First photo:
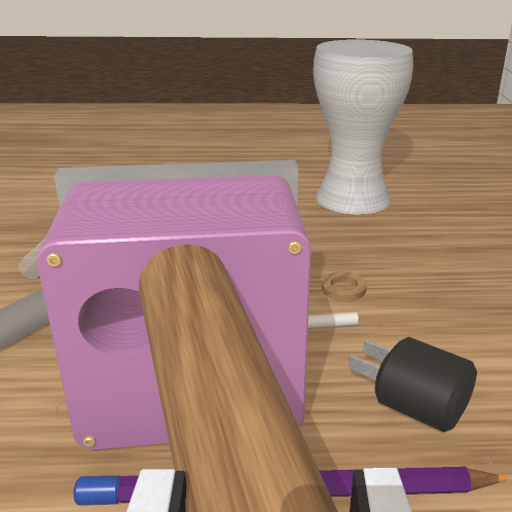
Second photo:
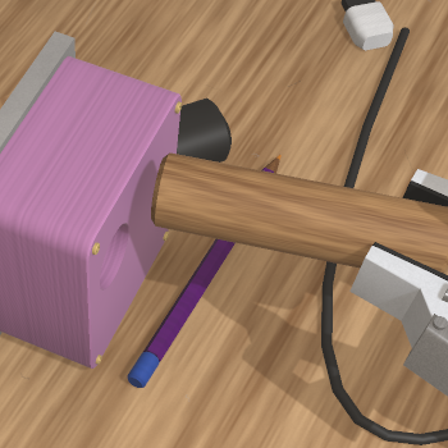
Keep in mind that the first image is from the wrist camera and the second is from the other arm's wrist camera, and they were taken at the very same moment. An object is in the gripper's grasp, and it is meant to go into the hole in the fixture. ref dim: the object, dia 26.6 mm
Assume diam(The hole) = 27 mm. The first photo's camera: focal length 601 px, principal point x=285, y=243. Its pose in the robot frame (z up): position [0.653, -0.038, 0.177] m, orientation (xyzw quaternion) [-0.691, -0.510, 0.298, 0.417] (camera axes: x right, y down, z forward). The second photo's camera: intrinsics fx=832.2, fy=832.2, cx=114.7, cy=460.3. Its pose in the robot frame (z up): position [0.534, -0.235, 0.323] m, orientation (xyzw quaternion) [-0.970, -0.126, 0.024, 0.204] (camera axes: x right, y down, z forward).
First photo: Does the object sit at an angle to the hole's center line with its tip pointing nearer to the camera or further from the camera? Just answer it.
further
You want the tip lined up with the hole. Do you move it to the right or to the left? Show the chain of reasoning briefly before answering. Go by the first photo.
Tip at x=182, y=280, hole at x=120, y=322
Gap along the axis ≈ 7.9 mm
Pushed straight in, it lands at x=183, y=267
Its miss has a component of 55.3 px to the right
Scale that way ≈ 3.18 px/mm
Offset = 55.3 / 3.18 = 17.4 mm
=> left
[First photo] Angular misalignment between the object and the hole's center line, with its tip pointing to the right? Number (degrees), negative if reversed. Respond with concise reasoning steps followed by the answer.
Tip at x=182, y=280
50 mm back along its center line: x=217, y=387
If it were straight, that would be at x=178, y=393
The difference has a component of 37.9 px to the right
At about 4.3 px/mm, that's 37.9 / 4.3 = 8.8 mm
Its back end leans asin(8.8 / 50) = 10° that way, so its tip points to the left
=> -10
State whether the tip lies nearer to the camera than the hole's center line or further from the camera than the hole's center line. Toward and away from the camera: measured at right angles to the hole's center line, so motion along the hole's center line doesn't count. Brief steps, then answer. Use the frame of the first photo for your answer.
The first photo: tip at x=182, y=280, hole at x=120, y=322
The second photo: tip at x=157, y=189, hole at x=114, y=257
Let g be the gap along the axis, d the offset away from the first photo's camera, and s the offset to the right in the first photo
s ≈ 17.4 mm
In the first photo it looks -15.2 mm out along the axis: 0.59 g + 0.81 d - 0.06 s = -15.2
In the second photo it looks 6.6 mm out along the axis: 0.97 g + 0.18 d + 0.18 s = 6.6
Solving: g = 7.9 mm, d = -23.2 mm
=> nearer
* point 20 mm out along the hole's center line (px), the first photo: x=113, y=362
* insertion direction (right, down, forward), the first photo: [-0.13, -0.47, 0.87]
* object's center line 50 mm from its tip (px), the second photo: x=290, y=215
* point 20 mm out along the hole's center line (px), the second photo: x=161, y=275
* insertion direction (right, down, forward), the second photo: [-0.91, -0.39, 0.16]
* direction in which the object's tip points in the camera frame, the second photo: [-0.97, -0.23, 0.10]
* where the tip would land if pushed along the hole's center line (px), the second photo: x=138, y=182
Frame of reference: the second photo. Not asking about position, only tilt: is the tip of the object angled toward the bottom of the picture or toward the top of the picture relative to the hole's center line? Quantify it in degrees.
down, 9°
